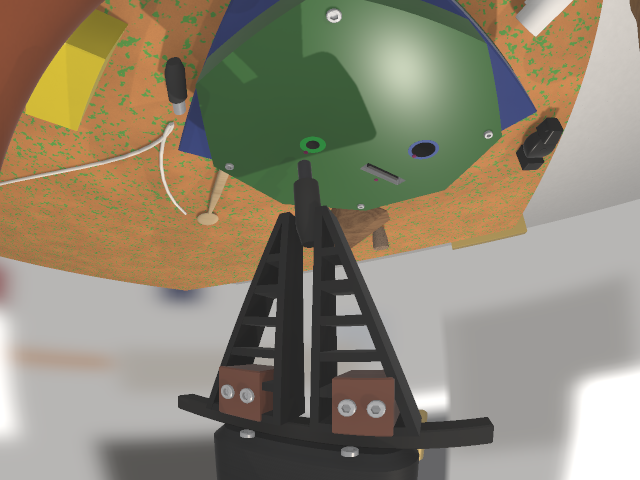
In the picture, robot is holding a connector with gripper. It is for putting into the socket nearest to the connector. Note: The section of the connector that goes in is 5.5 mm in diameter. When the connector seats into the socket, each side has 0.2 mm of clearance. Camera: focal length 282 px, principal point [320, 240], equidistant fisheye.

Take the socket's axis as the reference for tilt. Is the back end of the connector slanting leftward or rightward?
It slants rightward.
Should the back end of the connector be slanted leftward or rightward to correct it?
It should be slanted leftward.
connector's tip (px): [304, 162]
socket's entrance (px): [312, 144]
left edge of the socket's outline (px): [305, 144]
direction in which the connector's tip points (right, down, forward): [-0.10, -0.93, 0.37]
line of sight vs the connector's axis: 53°
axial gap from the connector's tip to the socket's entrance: 8.0 mm
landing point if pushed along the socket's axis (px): [304, 147]
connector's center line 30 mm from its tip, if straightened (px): [302, 230]
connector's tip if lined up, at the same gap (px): [312, 160]
